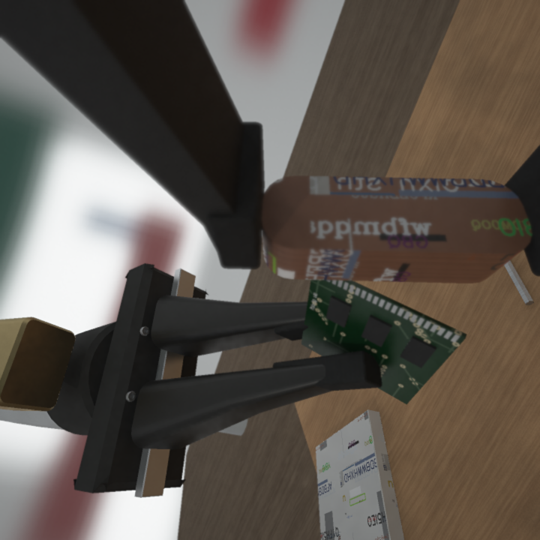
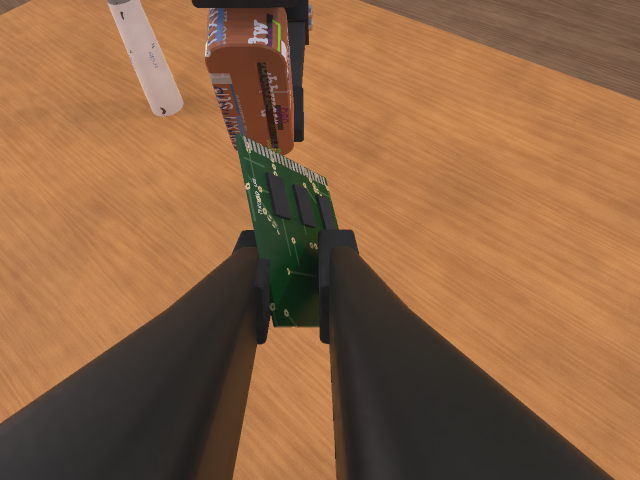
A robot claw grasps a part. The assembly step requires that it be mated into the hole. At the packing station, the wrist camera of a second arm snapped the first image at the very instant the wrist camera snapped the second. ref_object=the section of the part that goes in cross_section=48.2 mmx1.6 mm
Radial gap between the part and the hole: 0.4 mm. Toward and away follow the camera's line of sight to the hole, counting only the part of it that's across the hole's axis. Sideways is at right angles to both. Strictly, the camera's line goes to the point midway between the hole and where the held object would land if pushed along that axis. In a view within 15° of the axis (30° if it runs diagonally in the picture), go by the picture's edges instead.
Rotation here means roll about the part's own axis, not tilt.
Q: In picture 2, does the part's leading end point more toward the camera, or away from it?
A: Away
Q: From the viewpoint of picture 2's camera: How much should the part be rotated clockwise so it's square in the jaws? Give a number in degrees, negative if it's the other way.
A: 31
